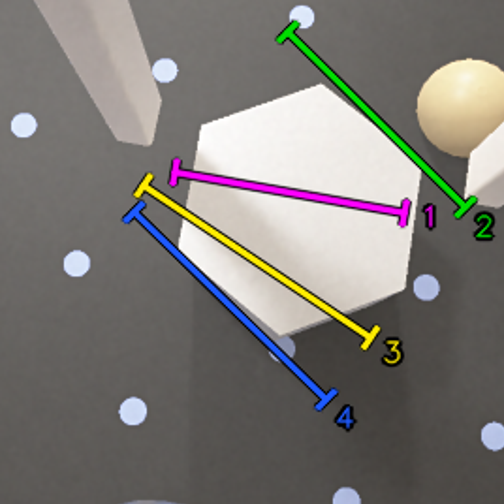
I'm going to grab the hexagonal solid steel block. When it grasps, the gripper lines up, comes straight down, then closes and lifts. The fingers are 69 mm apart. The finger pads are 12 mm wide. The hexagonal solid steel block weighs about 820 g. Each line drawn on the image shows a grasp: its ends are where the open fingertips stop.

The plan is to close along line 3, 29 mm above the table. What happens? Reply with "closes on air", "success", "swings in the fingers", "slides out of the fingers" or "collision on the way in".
slides out of the fingers
